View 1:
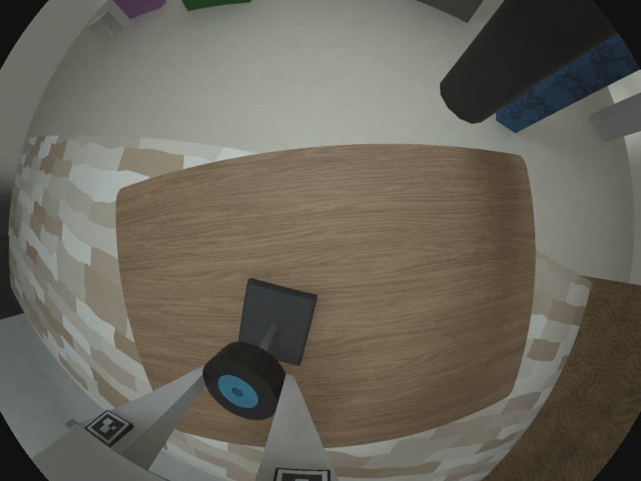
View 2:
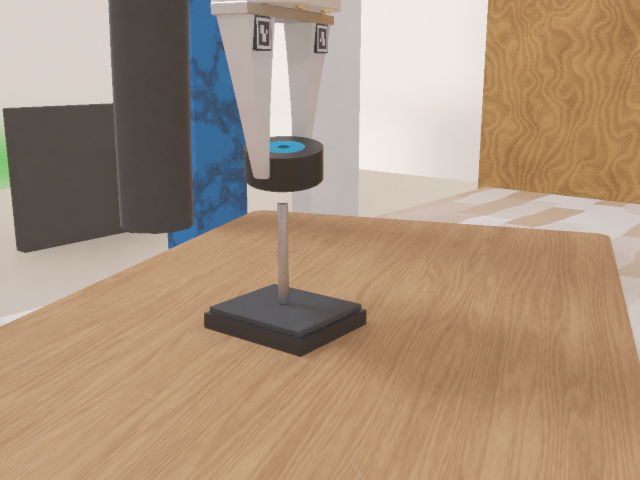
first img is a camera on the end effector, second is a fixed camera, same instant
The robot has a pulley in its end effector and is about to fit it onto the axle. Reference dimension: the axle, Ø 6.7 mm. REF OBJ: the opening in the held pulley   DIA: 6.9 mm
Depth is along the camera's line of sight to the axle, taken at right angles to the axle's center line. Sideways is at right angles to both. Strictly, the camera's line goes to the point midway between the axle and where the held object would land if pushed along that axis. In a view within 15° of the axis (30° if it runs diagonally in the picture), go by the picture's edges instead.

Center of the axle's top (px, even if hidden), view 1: [257, 360]
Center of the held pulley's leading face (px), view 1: [251, 372]
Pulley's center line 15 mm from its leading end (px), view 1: [241, 387]
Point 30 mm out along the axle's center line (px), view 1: [244, 386]
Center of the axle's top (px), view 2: [282, 202]
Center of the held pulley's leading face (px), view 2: [284, 179]
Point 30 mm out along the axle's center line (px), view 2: [282, 151]
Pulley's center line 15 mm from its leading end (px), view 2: [283, 154]
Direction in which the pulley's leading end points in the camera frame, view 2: [0.00, 0.91, 0.41]
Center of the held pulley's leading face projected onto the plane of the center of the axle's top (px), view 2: [284, 202]
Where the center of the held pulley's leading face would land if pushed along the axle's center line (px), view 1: [257, 361]
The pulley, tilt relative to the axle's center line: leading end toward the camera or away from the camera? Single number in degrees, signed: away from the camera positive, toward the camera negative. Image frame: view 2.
10
